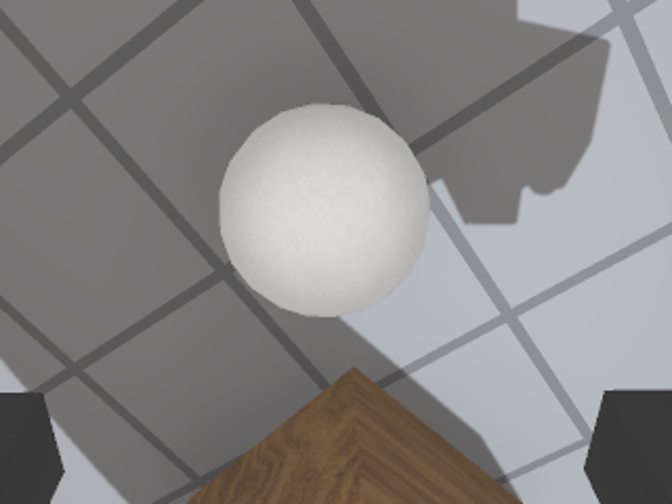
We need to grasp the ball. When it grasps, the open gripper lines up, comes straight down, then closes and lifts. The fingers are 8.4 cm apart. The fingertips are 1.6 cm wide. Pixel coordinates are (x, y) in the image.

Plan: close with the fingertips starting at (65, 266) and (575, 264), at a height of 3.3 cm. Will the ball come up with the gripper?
No.
